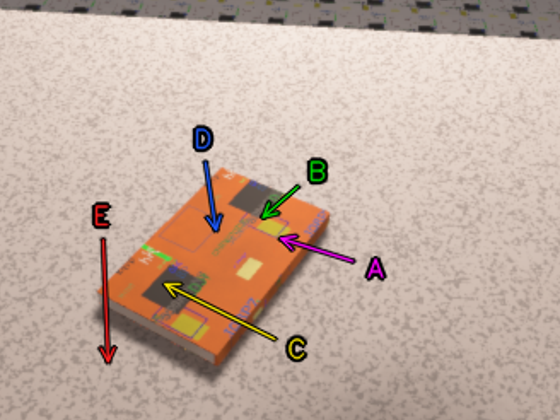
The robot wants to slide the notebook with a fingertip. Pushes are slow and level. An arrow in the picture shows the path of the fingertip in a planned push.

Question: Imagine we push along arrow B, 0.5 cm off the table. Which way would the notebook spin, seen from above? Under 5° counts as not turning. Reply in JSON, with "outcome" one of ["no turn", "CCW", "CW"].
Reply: {"outcome": "no turn"}
